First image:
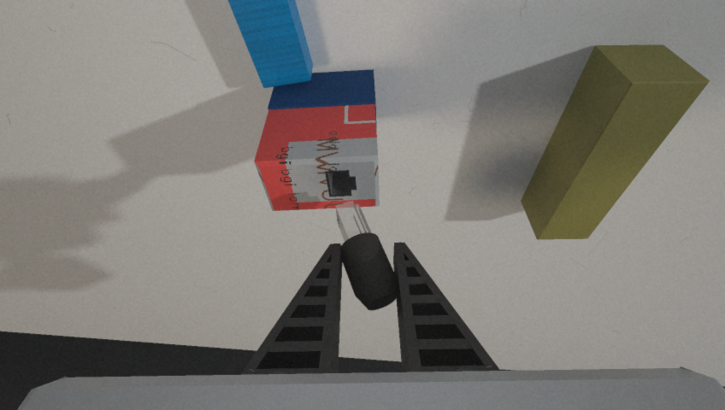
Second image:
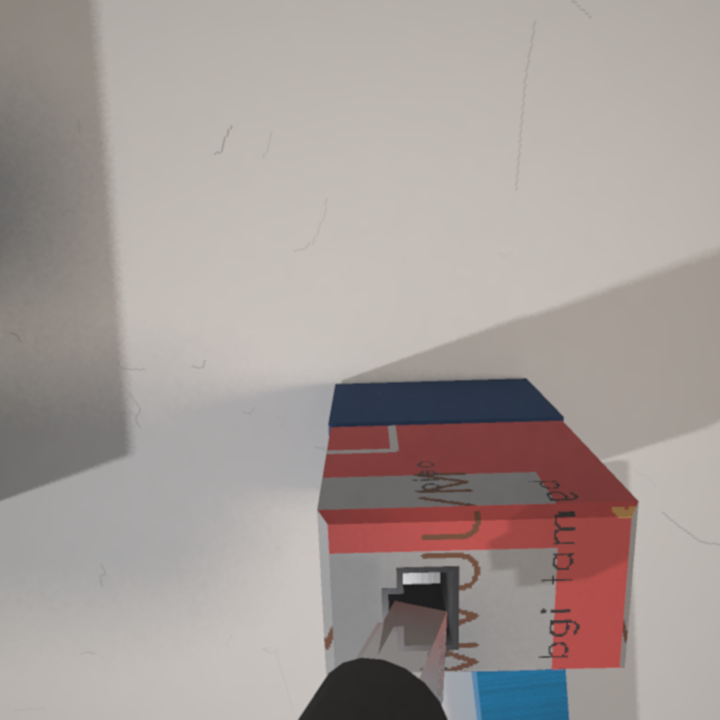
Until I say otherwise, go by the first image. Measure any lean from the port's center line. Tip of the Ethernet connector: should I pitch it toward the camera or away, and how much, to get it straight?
Away, 6°

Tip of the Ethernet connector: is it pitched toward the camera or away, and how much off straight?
Toward, 6°

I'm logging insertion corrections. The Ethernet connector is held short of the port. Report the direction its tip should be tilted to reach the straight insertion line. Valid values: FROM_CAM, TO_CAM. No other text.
FROM_CAM

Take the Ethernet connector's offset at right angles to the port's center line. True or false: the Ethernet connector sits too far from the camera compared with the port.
True

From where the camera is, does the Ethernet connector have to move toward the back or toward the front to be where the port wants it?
front

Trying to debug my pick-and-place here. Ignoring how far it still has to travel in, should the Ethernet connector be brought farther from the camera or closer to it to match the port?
Closer

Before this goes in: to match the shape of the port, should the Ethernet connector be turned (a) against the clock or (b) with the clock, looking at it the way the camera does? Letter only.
a

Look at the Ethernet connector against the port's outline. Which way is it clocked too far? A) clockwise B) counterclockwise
A

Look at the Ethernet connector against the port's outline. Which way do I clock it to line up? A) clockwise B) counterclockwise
B

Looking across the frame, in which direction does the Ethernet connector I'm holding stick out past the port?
To the right.

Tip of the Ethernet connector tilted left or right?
Left
